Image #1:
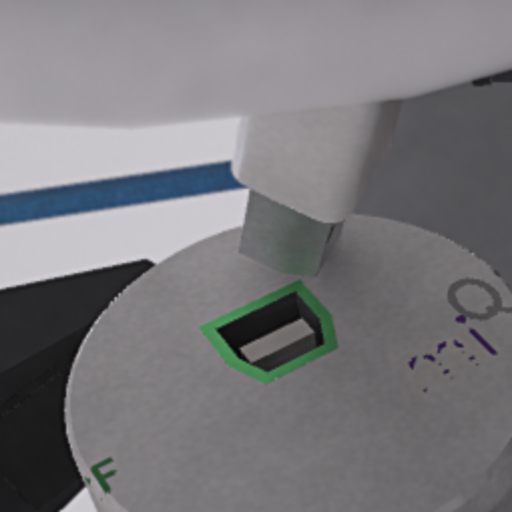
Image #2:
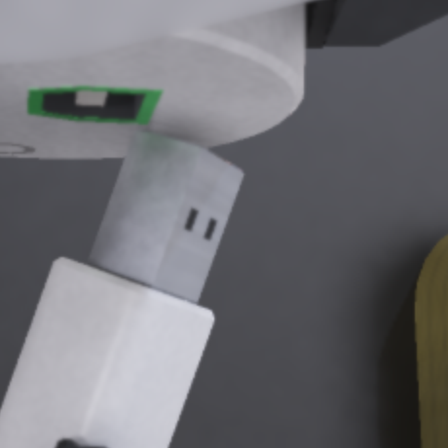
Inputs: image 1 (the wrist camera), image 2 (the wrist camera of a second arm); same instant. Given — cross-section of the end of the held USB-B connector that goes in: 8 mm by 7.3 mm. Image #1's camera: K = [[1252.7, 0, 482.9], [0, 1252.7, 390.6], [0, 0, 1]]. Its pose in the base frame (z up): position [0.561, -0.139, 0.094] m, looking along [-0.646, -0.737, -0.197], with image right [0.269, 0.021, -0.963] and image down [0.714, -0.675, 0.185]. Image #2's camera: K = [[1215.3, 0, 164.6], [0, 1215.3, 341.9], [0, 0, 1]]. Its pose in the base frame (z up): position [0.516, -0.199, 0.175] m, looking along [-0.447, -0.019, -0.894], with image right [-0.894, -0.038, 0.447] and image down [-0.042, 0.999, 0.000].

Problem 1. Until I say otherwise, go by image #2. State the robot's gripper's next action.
Swing the held USB-B connector's back end 19 degrees to the right and 6 degrees toward the viewer, pivoting on its tip. Twist it 36 degrees clockwise, as seen from its back end. Move the held USB-B connector 8 mm to the left and 7 mm toward the viewer. Then guide it straight in.
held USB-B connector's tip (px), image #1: [292, 241]
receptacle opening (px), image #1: [275, 333]
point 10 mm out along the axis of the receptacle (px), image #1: [257, 249]
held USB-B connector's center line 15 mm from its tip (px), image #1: [317, 134]
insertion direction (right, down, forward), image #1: [0.03, 0.67, 0.75]
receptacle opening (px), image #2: [91, 104]
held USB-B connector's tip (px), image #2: [187, 147]
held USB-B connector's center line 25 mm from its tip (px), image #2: [85, 431]
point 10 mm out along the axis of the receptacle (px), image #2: [89, 234]
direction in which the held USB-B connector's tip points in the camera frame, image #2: [0.34, -0.94, -0.04]
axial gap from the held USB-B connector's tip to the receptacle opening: 1 mm
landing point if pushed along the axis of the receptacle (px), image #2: [188, 130]
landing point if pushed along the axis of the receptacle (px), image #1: [294, 253]
